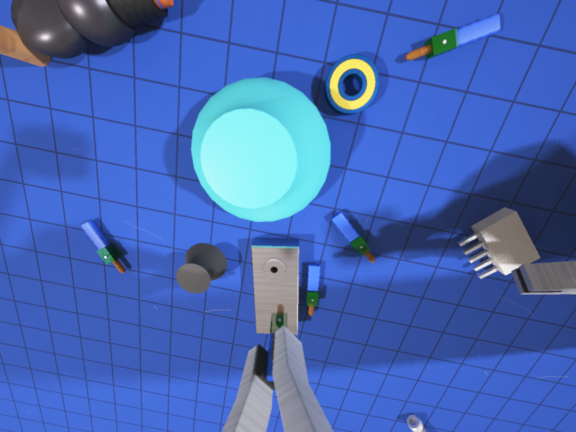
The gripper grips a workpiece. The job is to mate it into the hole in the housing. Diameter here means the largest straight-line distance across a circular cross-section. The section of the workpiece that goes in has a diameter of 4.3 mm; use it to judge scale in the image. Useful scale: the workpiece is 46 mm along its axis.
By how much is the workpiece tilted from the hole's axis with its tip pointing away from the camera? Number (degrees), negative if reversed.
4
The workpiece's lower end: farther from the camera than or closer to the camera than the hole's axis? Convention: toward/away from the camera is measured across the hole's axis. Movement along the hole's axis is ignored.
Farther
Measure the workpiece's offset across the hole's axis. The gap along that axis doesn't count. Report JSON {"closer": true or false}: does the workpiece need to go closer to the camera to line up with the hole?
{"closer": true}
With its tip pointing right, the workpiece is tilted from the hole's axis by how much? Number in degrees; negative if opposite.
-3
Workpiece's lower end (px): (280, 305)
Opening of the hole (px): (274, 269)
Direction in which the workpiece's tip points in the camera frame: [0.00, -0.27, 0.96]
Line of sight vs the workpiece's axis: 37 degrees
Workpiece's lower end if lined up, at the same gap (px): (268, 294)
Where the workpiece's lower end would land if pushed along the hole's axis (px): (283, 279)
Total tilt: 5 degrees
